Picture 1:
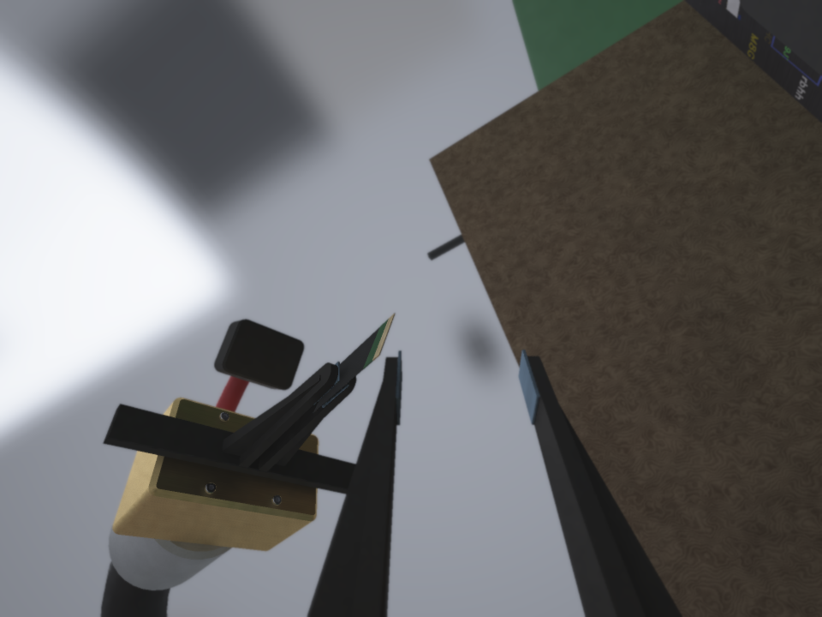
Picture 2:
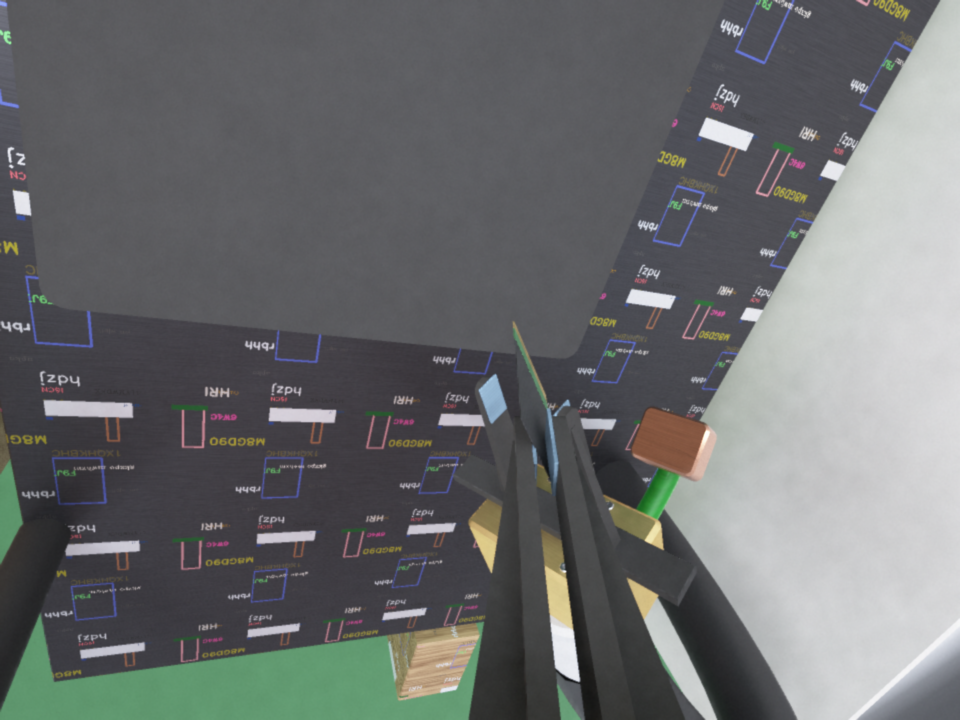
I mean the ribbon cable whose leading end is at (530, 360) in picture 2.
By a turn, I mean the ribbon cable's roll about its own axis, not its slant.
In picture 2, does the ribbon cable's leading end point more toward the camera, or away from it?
away
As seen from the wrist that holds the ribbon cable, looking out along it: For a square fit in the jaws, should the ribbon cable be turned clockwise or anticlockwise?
clockwise
